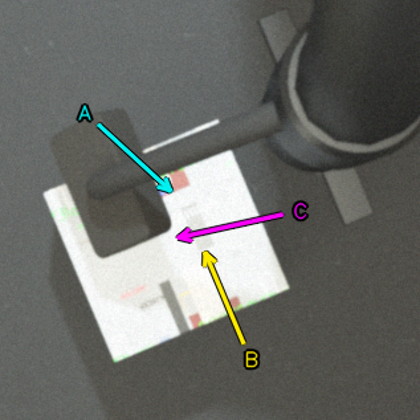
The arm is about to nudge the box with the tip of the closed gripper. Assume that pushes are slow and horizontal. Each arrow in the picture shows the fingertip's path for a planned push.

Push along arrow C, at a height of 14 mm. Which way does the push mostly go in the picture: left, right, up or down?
left

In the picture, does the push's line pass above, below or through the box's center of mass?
Through it

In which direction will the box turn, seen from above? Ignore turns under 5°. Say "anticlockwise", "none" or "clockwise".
none
